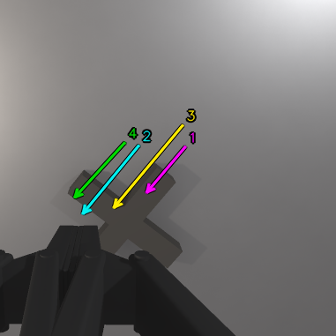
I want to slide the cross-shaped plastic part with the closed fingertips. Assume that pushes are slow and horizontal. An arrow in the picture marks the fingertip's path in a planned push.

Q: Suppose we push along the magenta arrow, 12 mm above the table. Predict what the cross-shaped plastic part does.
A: It slides along with almost no turn.
